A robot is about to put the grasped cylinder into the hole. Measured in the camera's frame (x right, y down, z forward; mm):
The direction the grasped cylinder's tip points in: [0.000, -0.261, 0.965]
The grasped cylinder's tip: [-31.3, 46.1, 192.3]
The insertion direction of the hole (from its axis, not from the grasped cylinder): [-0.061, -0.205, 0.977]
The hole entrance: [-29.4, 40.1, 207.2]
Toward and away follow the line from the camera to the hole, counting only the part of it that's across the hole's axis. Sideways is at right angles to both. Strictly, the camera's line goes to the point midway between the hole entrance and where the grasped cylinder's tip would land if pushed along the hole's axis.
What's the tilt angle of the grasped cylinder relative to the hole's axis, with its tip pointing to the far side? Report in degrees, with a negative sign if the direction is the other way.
-4

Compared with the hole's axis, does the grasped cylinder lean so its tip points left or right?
Right

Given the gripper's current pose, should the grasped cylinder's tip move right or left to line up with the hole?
Right

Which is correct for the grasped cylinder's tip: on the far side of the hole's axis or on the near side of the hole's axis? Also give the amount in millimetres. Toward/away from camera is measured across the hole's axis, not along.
Far side, 3.4 mm
